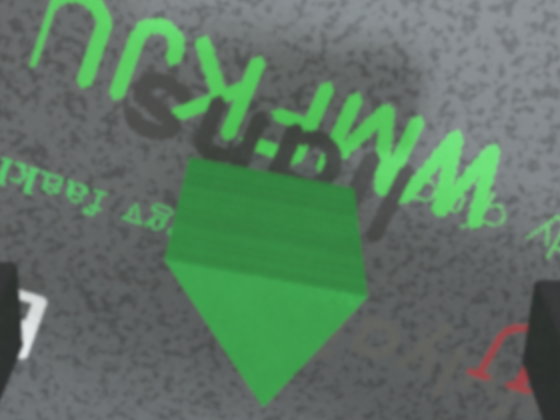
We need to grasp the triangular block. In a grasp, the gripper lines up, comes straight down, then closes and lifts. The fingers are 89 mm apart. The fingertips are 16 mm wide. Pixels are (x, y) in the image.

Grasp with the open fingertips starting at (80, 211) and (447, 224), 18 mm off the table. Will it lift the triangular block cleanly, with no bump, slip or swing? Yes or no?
Yes
